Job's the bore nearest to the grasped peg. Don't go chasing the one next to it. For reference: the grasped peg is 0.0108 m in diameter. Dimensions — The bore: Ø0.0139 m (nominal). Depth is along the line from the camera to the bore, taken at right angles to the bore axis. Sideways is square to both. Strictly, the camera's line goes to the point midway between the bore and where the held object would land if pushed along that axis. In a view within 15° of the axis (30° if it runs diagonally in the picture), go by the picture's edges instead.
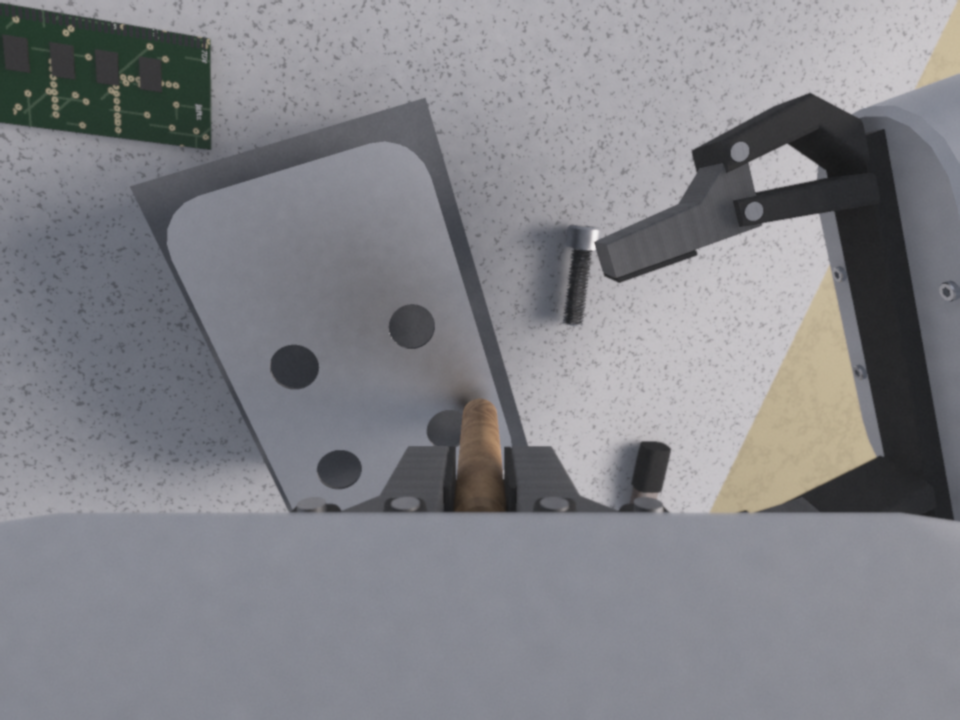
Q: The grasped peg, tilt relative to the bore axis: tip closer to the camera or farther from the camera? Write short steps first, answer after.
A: Tip at [480, 413]
50 mm back along its center line: [480, 476]
If it were straight, that would be at [525, 495]
The difference has a component of 34.1 px closer to the camera
At about 3.68 px/mm, that's 34.1 / 3.68 = 9.3 mm
Its tail end leans asin(9.3 / 50) = 11° that way, so its tip points farther from the camera
So: farther
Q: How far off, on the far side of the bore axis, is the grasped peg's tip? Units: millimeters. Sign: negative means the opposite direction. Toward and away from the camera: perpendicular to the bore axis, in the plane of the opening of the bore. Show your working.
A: Tip at [480, 413], bore at [448, 429]
Gap along the axis ≈ 4.3 mm
Pushed straight in, it lands at [477, 408]
Its miss has a component of 6.4 px closer to the camera
Scale that way ≈ 2.81 px/mm
Offset = 6.4 / 2.81 = 2.3 mm
So: -2.3
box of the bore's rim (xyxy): [426, 409, 469, 449]
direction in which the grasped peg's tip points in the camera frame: [0.00, -0.20, 0.98]
